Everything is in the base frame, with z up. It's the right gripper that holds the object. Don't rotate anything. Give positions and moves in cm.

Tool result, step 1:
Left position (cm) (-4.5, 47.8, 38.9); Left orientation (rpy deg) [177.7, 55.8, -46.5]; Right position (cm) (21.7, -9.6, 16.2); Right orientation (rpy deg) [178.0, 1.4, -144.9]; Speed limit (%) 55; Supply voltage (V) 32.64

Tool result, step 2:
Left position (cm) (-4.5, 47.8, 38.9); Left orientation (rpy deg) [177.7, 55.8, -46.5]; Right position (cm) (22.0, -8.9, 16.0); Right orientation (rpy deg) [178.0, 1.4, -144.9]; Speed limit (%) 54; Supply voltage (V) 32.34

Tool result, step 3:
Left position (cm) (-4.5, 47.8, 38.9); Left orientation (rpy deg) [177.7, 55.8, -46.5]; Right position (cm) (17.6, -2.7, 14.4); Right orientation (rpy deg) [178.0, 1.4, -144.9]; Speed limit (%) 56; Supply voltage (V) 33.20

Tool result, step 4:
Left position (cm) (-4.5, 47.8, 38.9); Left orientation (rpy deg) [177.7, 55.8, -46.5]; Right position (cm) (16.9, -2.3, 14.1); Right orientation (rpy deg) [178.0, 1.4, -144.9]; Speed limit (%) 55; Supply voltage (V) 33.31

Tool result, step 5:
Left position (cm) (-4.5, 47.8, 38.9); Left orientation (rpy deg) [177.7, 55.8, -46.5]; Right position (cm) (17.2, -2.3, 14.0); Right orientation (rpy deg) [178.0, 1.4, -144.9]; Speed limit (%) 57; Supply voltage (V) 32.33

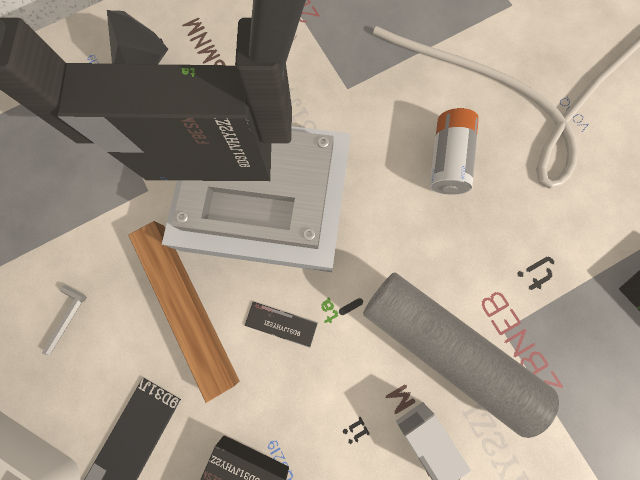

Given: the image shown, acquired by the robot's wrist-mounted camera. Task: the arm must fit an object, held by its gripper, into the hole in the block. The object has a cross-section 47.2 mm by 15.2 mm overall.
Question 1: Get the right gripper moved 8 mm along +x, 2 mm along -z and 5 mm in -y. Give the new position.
(18.0, -2.8, 13.8)
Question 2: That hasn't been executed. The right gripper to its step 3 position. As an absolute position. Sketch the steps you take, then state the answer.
Now at (17.2, -2.3, 14.0)
Move by (0.4, -0.4, 0.4)
x: 17.2 + 0.4 = 17.6
y: -2.3 - 0.4 = -2.7
z: 14.0 + 0.4 = 14.4
Final answer: (17.6, -2.7, 14.4)
